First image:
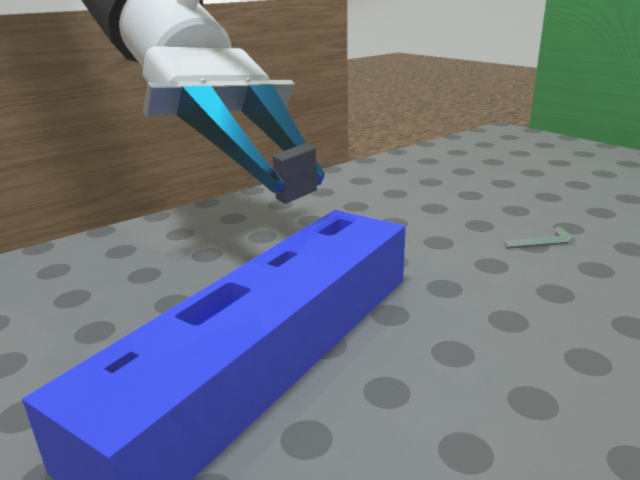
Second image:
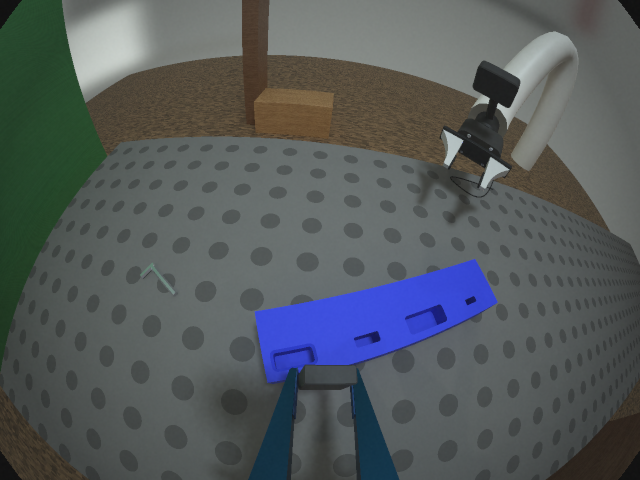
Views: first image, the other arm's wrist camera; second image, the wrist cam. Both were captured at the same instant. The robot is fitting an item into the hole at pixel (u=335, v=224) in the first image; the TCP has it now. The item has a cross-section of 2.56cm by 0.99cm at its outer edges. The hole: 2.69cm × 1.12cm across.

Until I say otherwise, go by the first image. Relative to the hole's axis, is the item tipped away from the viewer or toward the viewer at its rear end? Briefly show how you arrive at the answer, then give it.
Bottom at (296,194)
20 mm back along its center line: (295,164)
If it were straight, that would be at (295,162)
The difference has a component of 1.3 px toward the viewer
At about 0.52 px/mm, that's 1.3 / 0.52 = 2.5 mm
Its rear end leans asin(2.5 / 20) = 7° that way, so its bottom points away from the viewer
So: Toward
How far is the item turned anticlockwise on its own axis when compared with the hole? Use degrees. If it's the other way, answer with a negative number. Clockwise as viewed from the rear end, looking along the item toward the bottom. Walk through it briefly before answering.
Across its bottom, its midline runs from (280,201) to (312,188)
Matched to the hole, that would run from (284,203) to (308,186)
So it's rolled about 15° clockwise
So: -15
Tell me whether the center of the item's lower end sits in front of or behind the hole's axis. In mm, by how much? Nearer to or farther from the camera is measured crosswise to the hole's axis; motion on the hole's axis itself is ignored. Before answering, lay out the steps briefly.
Bottom at (296,194), hole at (335,224)
Gap along the axis ≈ 19.3 mm
Pushed straight in, it lands at (298,224)
Its miss has a component of 2.0 px away from the viewer
Scale that way ≈ 0.66 px/mm
Offset = 2.0 / 0.66 = 3.0 mm
So: 3.0 mm behind
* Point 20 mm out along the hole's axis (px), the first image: (334,194)
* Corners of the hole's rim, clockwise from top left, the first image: (315,230), (339,215), (354,219), (330,234)
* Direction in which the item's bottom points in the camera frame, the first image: [0.03, 0.84, 0.54]
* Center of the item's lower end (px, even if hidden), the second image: (320,382)
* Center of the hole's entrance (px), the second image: (293,357)
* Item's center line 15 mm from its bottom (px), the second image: (325,378)
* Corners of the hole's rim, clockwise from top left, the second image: (272,353), (311,345), (315,361), (275,369)
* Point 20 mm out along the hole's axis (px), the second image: (293,353)
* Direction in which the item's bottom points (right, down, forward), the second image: [-0.18, 0.65, 0.74]
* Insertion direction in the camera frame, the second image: [-0.10, 0.58, 0.81]
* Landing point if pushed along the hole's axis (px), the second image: (317,382)
